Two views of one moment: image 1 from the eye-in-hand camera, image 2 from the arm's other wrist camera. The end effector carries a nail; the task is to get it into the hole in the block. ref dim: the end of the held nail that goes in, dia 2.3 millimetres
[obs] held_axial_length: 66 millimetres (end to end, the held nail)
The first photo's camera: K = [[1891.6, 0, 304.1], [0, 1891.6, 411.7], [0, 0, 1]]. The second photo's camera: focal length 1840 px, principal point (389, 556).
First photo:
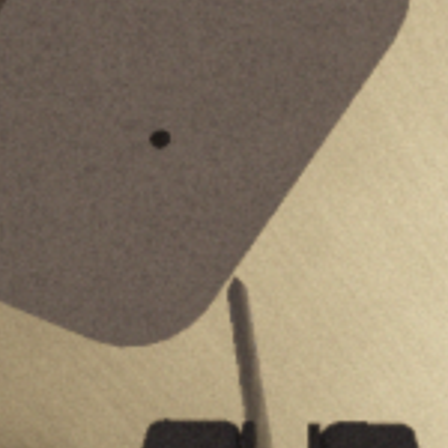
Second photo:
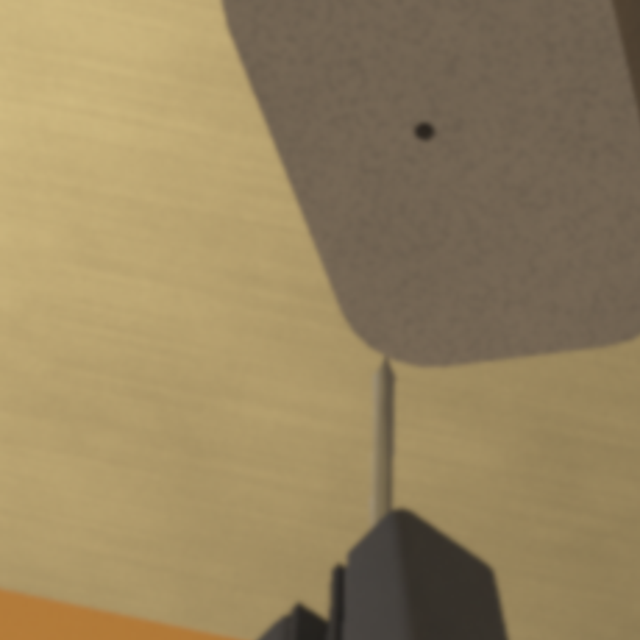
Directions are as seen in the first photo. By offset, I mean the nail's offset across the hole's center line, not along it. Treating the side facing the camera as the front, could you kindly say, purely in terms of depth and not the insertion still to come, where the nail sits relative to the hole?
In front of it
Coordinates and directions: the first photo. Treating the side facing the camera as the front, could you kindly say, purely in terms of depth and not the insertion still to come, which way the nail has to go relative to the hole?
Toward the back
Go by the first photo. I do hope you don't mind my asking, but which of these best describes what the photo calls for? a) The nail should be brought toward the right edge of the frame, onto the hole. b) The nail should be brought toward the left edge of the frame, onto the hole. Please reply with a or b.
b
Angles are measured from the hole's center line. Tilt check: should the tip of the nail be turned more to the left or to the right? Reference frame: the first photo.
left
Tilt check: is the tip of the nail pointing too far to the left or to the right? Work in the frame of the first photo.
right
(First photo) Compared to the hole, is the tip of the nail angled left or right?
Right.
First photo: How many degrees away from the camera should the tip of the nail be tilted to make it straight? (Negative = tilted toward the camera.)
-7°
